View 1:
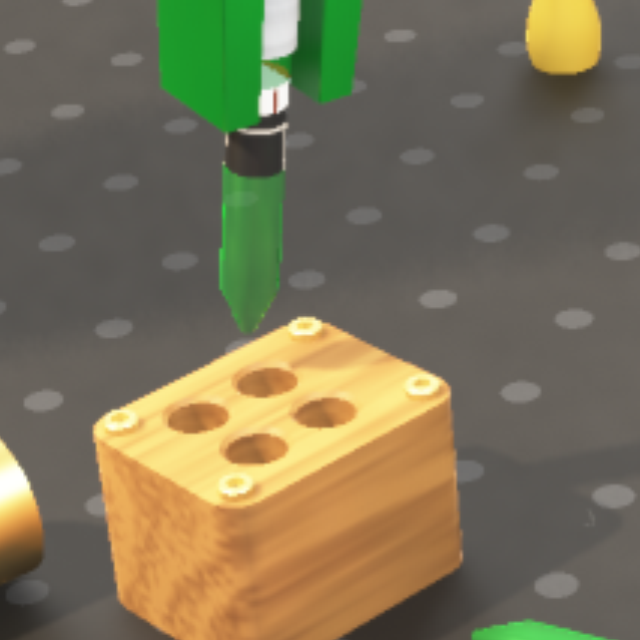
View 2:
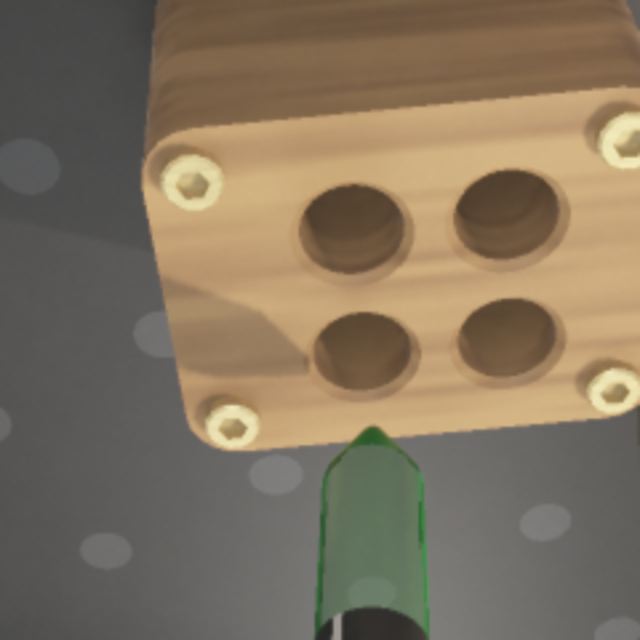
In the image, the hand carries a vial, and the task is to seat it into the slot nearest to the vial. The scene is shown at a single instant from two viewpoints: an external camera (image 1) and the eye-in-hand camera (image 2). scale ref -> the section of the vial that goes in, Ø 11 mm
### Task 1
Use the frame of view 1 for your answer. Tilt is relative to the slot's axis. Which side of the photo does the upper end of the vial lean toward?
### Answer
The right.
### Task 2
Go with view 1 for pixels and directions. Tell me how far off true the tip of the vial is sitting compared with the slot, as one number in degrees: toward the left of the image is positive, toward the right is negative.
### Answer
8°
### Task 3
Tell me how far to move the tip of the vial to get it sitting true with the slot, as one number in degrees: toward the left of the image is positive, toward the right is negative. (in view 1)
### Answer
-8°
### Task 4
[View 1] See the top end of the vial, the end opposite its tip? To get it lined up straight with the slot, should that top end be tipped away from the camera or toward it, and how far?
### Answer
Away from the camera, 4 degrees.
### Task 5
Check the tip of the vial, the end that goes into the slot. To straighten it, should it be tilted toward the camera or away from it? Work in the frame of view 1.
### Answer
Toward the camera
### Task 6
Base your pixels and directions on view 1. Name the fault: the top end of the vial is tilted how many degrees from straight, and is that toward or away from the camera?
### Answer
4 degrees toward the camera
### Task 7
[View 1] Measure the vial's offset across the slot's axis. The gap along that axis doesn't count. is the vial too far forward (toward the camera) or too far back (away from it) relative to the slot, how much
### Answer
too far back, 2.9 mm
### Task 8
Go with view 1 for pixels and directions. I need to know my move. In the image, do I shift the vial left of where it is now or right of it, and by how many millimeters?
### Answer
Right of it, 2.6 mm
